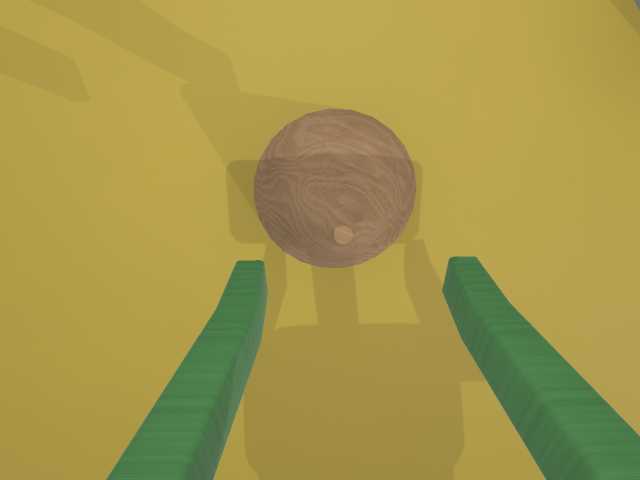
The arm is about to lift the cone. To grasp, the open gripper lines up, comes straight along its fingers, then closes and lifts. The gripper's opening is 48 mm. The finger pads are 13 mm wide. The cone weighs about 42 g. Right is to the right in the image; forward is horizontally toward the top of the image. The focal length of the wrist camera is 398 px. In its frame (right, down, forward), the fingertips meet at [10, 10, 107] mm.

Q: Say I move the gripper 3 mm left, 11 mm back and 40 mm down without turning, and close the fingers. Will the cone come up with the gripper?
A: No.
